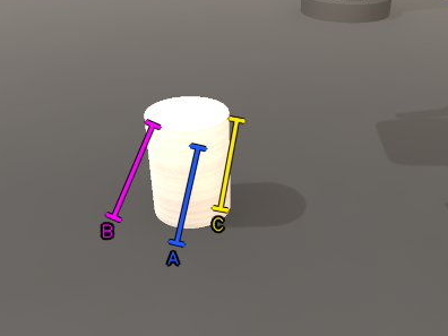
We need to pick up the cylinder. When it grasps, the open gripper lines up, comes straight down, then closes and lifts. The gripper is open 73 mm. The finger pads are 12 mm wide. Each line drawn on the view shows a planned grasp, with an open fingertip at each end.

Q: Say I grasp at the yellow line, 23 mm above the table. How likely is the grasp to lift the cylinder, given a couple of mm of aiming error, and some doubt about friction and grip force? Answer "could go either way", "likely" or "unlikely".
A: unlikely
